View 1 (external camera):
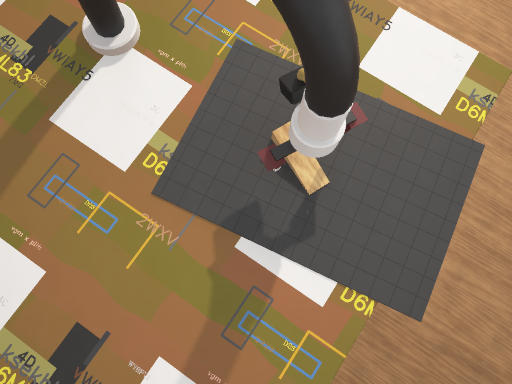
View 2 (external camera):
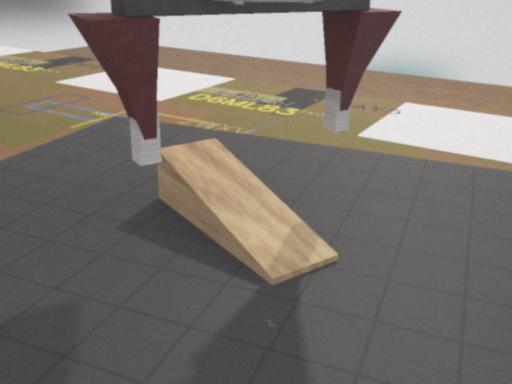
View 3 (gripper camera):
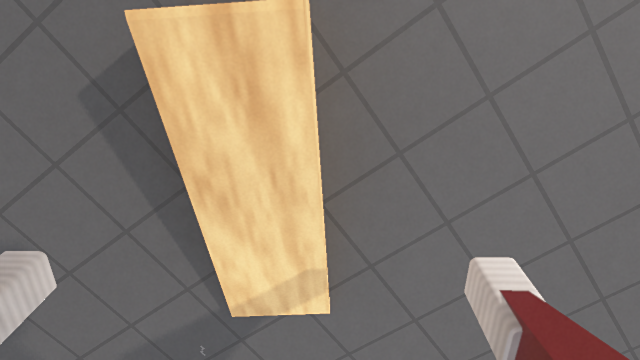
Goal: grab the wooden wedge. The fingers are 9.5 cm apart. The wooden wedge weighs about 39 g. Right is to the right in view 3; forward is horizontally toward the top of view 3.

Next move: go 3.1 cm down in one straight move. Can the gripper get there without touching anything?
Yes
